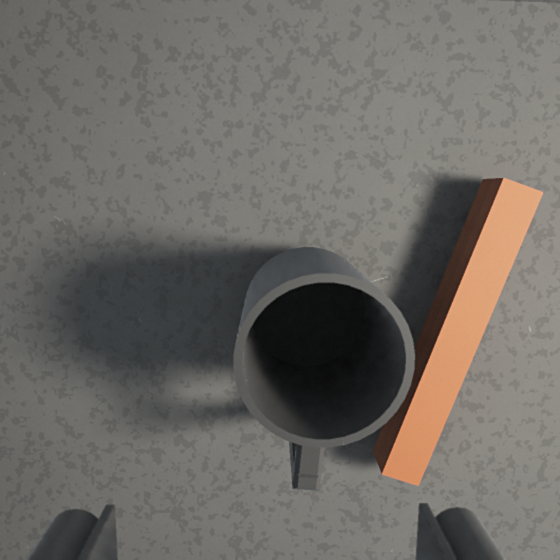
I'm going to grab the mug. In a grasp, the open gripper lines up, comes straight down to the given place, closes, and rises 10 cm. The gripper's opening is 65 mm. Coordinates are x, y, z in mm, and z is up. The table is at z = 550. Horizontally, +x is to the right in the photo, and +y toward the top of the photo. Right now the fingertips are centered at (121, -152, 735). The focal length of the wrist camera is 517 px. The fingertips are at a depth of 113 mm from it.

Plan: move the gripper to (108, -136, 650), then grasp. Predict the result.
The fingers miss it, and close on air.

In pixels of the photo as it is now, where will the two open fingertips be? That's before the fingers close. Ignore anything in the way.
(147, 351) and (321, 352)

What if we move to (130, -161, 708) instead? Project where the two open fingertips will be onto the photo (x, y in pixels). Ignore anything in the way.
(181, 503) and (419, 502)

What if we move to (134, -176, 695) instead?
(206, 523) and (420, 522)
